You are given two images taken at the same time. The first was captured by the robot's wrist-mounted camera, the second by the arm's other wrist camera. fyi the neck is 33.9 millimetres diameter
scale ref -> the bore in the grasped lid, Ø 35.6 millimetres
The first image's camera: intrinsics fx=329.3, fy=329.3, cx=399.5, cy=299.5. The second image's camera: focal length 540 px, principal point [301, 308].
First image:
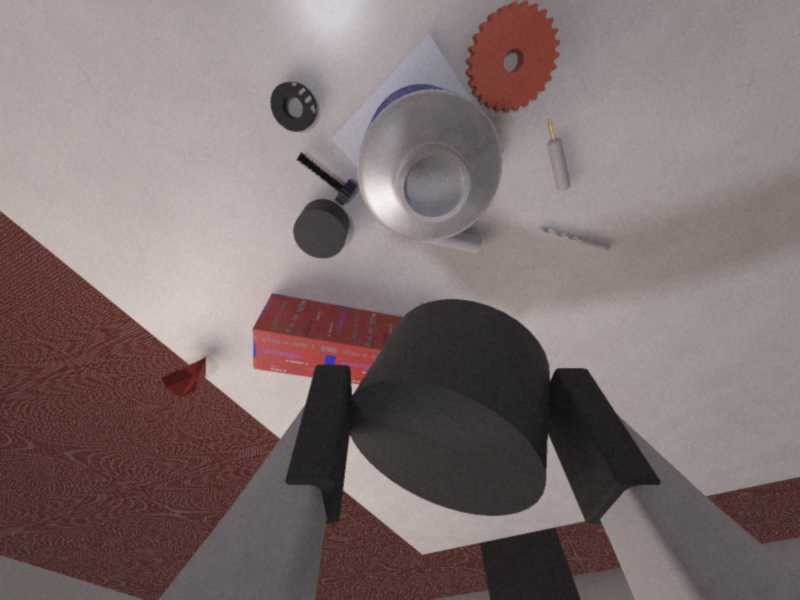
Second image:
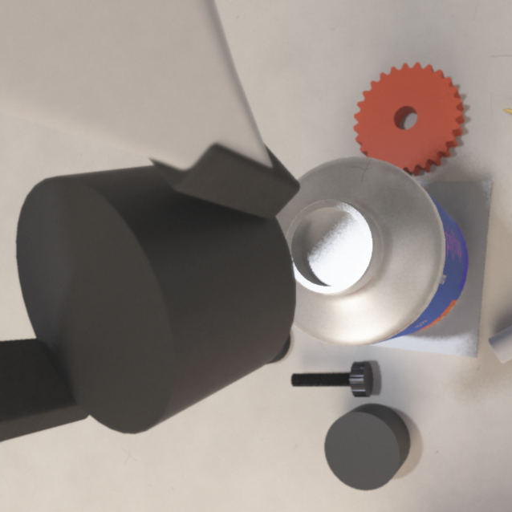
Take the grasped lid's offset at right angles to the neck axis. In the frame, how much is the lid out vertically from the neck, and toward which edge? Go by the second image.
10.7 mm, toward the bottom edge

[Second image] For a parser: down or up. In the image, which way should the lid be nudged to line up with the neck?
up

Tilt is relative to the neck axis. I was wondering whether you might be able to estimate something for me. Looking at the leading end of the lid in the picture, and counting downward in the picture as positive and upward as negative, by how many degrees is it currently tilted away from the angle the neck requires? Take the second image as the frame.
-19°

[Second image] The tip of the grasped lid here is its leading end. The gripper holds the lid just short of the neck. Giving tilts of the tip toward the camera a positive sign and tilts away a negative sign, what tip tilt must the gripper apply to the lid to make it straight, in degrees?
-13°

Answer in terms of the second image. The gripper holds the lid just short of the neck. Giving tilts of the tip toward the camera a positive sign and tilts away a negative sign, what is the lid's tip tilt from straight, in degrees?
+13°

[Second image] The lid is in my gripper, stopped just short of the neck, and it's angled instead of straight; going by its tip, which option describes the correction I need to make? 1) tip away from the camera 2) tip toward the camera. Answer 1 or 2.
1

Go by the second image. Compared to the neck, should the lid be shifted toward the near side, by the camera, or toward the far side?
Toward the far side, 14.1 mm.

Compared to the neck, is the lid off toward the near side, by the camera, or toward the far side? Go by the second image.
Toward the near side, 14.1 mm.

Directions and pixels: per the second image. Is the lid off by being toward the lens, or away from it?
Toward the lens, 14.1 mm.
